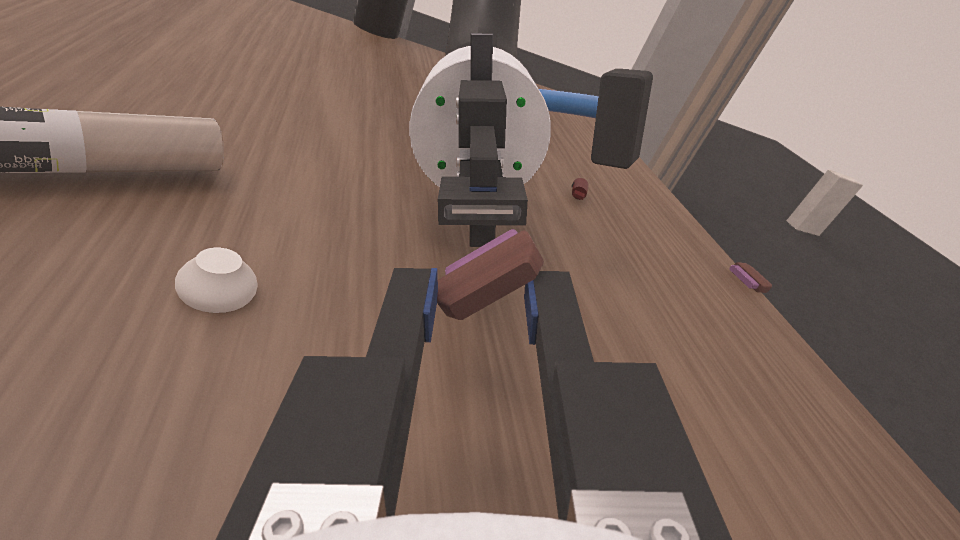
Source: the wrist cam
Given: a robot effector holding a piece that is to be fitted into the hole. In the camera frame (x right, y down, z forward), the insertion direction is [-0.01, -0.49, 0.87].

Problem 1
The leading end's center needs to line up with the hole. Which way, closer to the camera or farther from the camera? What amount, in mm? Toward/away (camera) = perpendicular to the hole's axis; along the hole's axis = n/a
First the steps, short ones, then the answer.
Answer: Leading end at (482, 254), hole at (482, 212)
Gap along the axis ≈ 18.9 mm
Pushed straight in, it lands at (481, 230)
Its miss has a component of 17.4 px farther from the camera
Scale that way ≈ 2.59 px/mm
Offset = 17.4 / 2.59 = 6.7 mm
Answer: 6.7 mm closer

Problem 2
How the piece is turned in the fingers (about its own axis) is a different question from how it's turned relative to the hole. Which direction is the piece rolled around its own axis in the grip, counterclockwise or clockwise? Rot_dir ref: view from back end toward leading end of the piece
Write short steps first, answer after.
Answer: Across its leading end, its midline runs from (447, 274) to (518, 233)
Square in the fingers, that would run from (441, 255) to (523, 253)
So it's rolled about 31° counterclockwise
Answer: Counterclockwise

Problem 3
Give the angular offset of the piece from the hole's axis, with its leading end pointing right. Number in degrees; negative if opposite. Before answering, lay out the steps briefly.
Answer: Leading end at (482, 254)
20 mm back along its center line: (490, 282)
If it were straight, that would be at (483, 286)
The difference has a component of 6.9 px right
At about 3.43 px/mm, that's 6.9 / 3.43 = 2.0 mm
Its back end leans asin(2.0 / 20) = 6° that way, so its leading end points left
Answer: -6

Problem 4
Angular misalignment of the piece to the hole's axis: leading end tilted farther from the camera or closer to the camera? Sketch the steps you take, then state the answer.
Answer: Leading end at (482, 254)
20 mm back along its center line: (490, 282)
If it were straight, that would be at (483, 286)
The difference has a component of 3.4 px closer to the camera
At about 2.95 px/mm, that's 3.4 / 2.95 = 1.2 mm
Its back end leans asin(1.2 / 20) = 3° that way, so its leading end points farther from the camera
Answer: Farther

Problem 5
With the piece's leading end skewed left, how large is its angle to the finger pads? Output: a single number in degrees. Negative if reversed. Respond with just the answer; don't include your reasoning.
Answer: 7

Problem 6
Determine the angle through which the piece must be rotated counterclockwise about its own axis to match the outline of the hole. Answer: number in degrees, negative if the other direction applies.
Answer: -31

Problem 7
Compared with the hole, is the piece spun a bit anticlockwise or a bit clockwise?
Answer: anticlockwise
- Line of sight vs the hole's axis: 23 degrees
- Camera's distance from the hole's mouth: 18.0 cm
